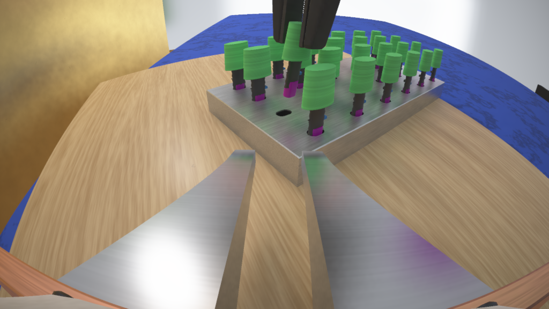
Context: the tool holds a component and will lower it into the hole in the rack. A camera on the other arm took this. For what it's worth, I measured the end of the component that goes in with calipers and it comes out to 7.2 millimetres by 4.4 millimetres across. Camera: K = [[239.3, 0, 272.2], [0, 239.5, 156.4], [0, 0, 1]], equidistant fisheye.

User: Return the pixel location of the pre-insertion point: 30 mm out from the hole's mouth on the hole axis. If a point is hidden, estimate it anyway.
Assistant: x=284, y=56
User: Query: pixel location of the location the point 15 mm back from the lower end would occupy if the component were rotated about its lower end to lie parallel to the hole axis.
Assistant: x=289, y=66
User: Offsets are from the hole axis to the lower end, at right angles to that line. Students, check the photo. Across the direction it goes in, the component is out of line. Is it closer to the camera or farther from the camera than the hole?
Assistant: Closer
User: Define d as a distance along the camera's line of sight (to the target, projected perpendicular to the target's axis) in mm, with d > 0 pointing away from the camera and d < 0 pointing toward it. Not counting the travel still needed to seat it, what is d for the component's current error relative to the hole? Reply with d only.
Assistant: -3.2
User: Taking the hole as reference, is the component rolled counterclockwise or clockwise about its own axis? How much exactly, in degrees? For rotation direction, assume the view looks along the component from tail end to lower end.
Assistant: Can't tell exactly from this view: probably between 5.0° clockwise and 27.0° counterclockwise. A closer look or another angle would help.
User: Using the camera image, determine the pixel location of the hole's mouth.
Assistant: x=283, y=112
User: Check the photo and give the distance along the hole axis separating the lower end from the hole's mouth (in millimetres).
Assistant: 11.4
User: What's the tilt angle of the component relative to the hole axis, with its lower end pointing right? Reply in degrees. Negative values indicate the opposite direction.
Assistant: -8.6
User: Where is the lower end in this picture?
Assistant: x=289, y=95
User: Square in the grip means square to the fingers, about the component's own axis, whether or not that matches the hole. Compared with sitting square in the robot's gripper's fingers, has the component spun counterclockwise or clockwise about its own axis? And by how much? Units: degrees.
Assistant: Can't tell exactly from this view: somewhere between 17.0° clockwise and 15.0° counterclockwise. A closer look or another angle would help.
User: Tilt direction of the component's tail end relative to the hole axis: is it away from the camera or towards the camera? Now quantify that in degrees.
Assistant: 0.3° towards
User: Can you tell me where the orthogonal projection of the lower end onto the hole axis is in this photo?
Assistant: x=284, y=92
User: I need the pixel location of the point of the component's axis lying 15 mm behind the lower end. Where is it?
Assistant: x=294, y=66
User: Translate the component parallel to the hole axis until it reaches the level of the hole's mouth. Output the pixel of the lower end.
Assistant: x=288, y=115
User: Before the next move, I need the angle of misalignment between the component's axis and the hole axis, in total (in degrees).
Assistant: 8.6
